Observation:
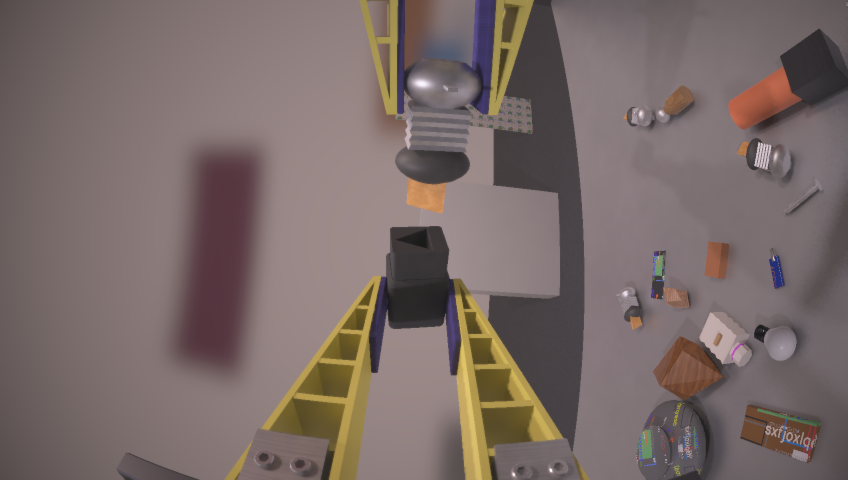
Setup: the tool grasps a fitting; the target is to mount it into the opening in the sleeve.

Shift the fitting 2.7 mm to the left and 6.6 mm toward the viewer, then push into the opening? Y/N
No. Tilt the fitting's tail end 2.1° to the left, pivoting on its tip. Then make that move, and push it straight in.

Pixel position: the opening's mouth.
(418, 239)

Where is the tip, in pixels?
(428, 204)

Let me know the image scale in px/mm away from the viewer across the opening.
1.5

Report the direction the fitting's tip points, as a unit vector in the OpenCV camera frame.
[-0.09, 0.84, 0.54]

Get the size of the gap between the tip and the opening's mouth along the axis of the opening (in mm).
10.8

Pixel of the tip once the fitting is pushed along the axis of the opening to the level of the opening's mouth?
(426, 230)

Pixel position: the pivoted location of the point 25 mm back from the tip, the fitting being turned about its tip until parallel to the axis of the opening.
(432, 139)

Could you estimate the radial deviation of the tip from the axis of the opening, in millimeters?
7.1
